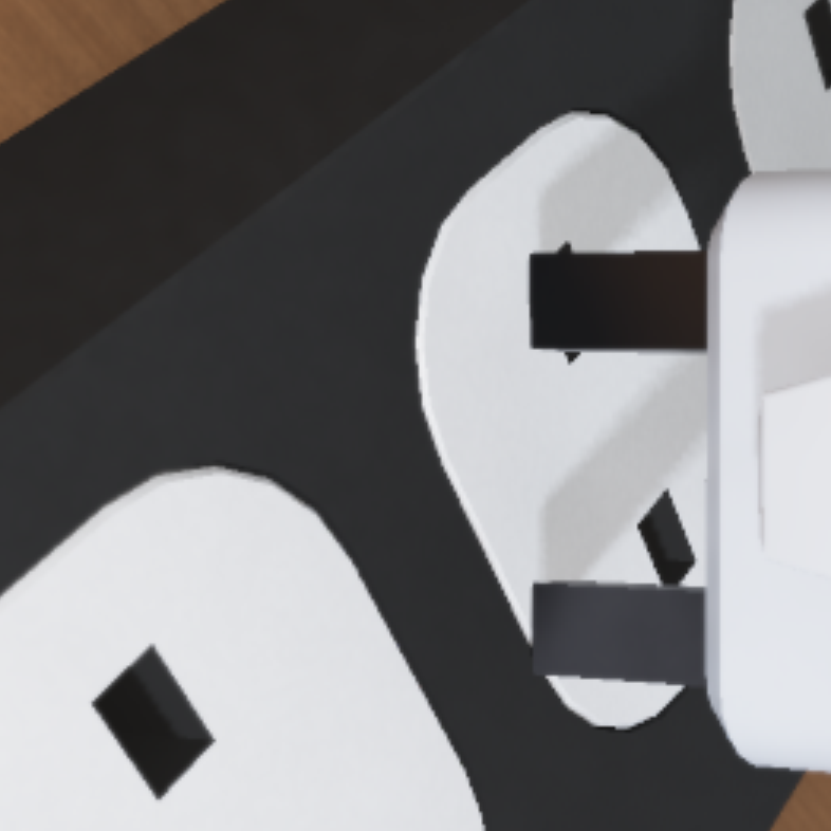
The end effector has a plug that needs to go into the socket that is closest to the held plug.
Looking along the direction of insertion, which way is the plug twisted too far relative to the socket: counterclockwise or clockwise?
clockwise

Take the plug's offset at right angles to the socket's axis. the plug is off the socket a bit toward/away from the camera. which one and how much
toward, 15.6 mm

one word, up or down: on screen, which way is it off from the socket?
down

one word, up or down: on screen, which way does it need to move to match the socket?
up

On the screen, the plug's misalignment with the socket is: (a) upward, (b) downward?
(b) downward
